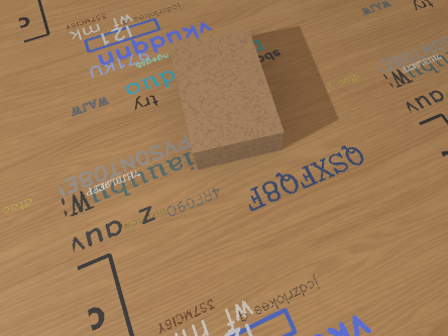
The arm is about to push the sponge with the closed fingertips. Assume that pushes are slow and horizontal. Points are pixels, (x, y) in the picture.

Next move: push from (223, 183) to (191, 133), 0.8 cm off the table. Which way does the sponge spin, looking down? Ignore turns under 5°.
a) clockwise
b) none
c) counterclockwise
a
